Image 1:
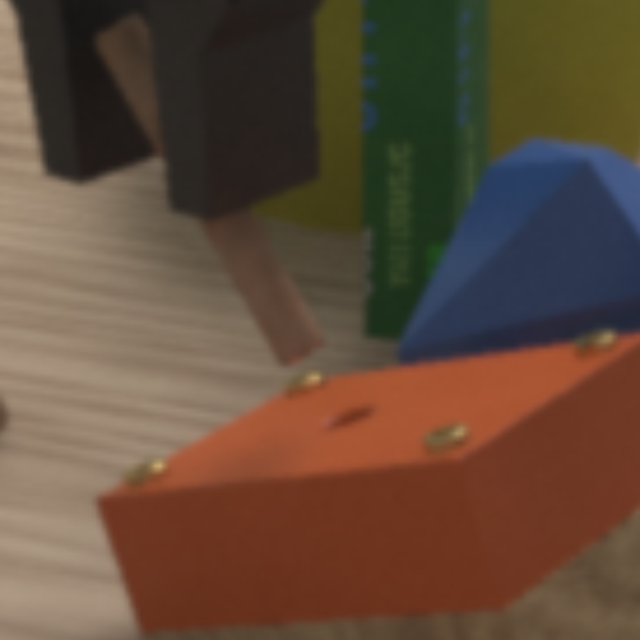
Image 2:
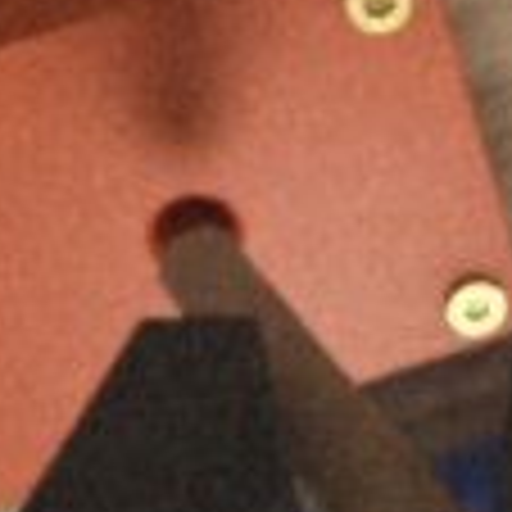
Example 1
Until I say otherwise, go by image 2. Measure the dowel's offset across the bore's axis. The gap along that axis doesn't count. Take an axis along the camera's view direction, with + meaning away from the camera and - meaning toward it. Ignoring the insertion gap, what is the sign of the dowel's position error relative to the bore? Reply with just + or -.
-
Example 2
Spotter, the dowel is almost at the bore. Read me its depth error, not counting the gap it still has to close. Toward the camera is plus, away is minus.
+3.2 mm
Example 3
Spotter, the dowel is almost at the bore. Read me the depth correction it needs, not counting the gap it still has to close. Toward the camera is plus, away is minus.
-3.2 mm
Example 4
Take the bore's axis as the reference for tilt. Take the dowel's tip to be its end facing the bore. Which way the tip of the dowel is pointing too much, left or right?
It points too much to the left.
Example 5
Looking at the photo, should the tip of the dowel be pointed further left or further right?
It should be pointed further right.
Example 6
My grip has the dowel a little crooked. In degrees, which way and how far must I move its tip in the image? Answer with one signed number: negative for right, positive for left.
-17°
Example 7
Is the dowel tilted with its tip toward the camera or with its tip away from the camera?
It's tilted 4° with its tip away from the camera.
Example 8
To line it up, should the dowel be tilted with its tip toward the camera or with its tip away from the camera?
Tilt it 4° with its tip toward the camera.
